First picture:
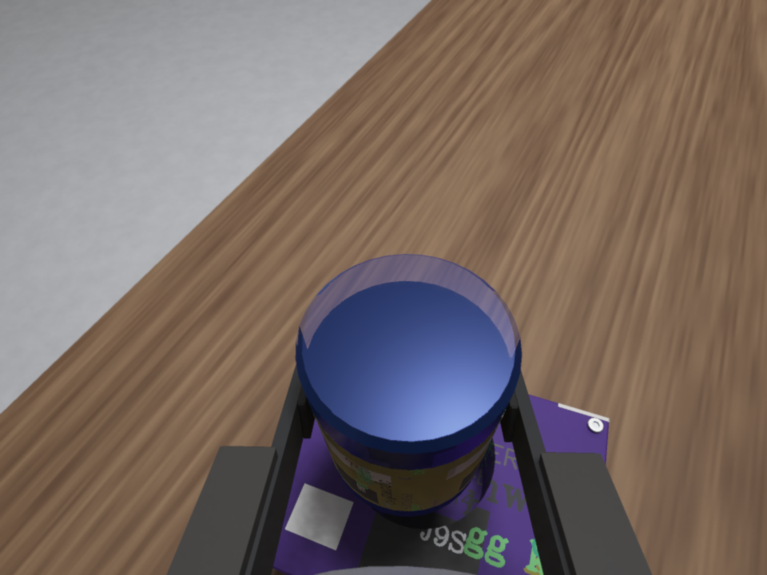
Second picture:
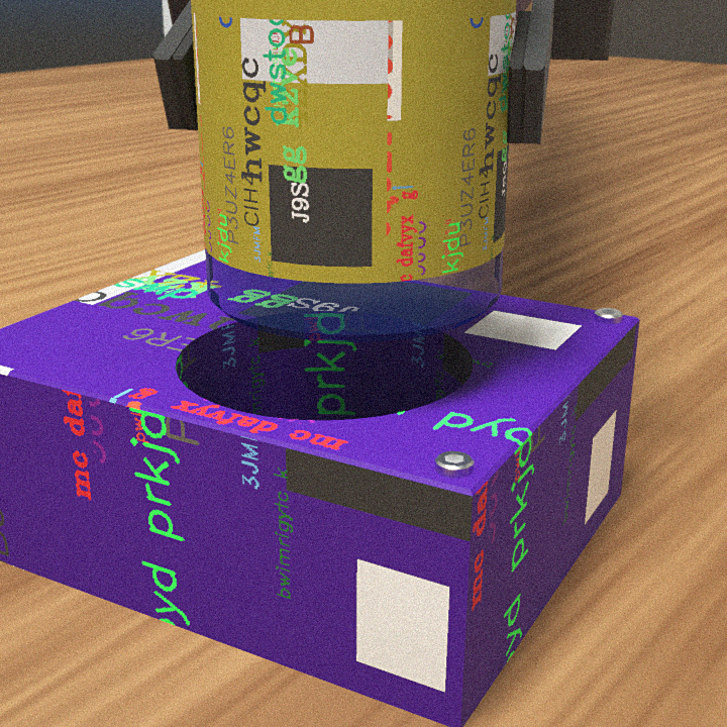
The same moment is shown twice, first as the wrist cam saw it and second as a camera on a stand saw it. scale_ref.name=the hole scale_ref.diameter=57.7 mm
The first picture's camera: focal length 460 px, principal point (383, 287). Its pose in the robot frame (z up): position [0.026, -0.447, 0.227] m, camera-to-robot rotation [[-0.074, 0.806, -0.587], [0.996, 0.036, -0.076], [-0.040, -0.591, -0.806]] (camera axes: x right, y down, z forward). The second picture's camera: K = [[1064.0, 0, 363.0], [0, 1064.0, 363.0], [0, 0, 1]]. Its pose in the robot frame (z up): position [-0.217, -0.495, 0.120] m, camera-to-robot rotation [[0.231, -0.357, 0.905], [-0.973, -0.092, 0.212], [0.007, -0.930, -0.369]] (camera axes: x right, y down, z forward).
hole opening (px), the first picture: (420, 447)
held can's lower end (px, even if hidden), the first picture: (405, 435)
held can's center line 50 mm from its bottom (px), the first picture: (406, 376)
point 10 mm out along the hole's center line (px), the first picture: (421, 438)
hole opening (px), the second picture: (325, 358)
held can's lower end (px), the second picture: (354, 295)
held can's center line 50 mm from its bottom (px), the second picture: (353, 18)
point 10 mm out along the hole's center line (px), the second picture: (324, 310)
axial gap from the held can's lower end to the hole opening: 13 mm
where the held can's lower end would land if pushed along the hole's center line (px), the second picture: (354, 360)
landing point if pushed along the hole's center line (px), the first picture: (405, 446)
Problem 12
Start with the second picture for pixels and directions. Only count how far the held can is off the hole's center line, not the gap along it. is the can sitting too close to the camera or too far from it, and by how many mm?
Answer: too close to the camera, 1 mm
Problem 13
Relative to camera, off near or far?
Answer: Near
